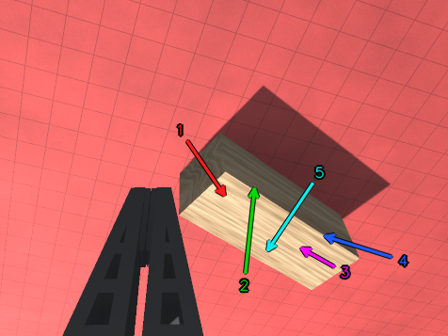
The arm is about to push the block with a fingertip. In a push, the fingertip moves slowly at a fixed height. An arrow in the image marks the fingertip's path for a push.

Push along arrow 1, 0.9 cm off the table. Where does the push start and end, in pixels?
From (187, 141) to (224, 194)

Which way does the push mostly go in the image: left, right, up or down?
down

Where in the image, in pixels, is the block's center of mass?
(268, 215)

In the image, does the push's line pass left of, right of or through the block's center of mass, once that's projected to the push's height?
Left of it

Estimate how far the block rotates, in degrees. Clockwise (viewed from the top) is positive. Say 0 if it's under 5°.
-11
